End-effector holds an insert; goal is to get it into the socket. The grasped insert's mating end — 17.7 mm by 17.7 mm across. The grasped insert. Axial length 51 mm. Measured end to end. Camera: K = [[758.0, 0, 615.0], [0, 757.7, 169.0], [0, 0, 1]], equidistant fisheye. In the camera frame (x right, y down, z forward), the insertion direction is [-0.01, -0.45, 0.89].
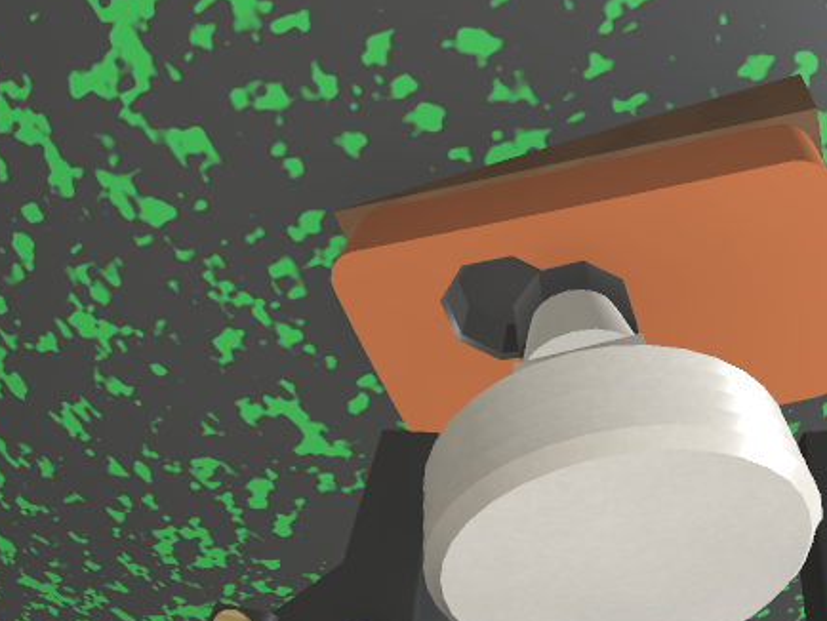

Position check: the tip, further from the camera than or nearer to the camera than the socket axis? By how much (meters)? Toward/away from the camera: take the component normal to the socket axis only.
0.005 m nearer
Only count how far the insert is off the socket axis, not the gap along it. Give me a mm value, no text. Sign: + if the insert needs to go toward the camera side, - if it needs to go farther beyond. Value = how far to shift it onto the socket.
-5
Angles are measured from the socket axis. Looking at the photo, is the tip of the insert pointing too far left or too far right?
It's pointing too far left.
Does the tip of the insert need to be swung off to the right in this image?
Yes.
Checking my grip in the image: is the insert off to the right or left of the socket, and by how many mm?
Right, 11 mm
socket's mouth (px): [506, 310]
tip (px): [572, 306]
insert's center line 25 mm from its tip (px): [595, 417]
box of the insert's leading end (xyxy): [517, 261, 625, 347]
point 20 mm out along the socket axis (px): [491, 393]
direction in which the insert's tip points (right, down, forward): [-0.17, -0.46, 0.87]
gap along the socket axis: 0.003 m
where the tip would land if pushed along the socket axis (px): [572, 296]
